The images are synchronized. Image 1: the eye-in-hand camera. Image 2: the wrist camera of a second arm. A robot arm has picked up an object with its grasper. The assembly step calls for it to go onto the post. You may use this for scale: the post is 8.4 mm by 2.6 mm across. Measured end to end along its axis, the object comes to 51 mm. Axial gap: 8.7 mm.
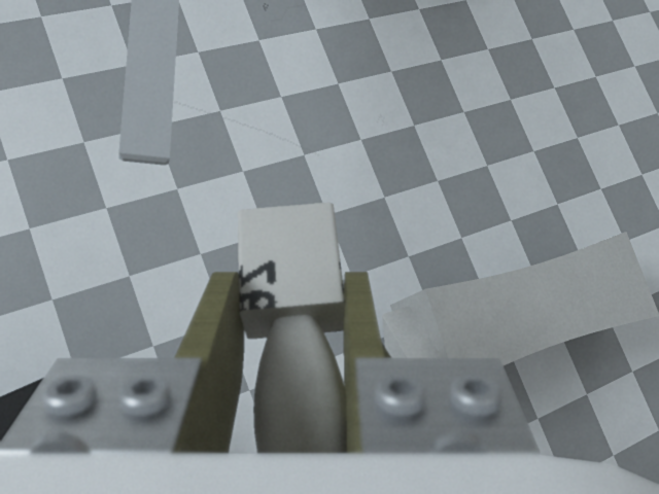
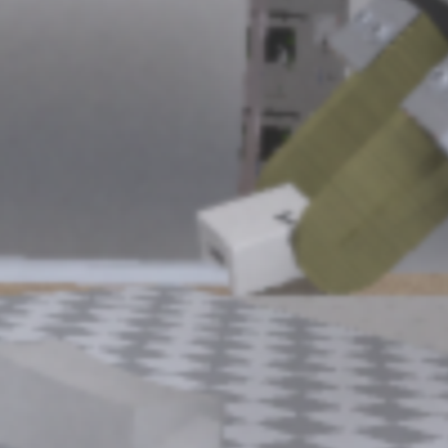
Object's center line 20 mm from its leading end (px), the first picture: (294, 323)
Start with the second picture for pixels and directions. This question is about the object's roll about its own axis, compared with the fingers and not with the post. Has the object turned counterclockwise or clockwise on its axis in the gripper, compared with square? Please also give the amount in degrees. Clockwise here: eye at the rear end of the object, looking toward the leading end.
1° counterclockwise
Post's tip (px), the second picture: (221, 273)
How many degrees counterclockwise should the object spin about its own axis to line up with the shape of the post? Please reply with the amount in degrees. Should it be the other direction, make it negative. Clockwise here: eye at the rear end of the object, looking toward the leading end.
-17
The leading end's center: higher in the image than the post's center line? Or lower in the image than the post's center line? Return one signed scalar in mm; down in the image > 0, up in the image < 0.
-3.4
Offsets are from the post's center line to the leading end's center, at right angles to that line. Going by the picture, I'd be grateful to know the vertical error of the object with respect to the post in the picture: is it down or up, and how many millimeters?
Up, 3.4 mm
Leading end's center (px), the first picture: (287, 222)
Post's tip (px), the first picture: (144, 161)
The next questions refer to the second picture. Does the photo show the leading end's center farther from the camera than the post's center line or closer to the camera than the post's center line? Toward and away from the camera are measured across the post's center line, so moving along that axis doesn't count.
Farther
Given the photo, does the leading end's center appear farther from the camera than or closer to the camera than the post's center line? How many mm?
25.2 mm farther
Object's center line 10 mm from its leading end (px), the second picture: (264, 239)
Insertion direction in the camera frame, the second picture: [-0.99, -0.02, -0.12]
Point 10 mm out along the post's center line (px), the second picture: (275, 274)
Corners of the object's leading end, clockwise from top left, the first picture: (236, 208), (333, 200), (333, 235), (244, 243)
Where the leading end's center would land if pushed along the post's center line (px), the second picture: (172, 253)
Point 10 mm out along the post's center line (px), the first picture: (140, 217)
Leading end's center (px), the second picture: (216, 254)
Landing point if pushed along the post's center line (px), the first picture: (287, 177)
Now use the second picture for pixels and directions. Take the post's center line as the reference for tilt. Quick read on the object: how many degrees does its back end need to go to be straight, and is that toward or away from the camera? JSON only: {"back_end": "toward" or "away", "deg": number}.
{"back_end": "away", "deg": 3}
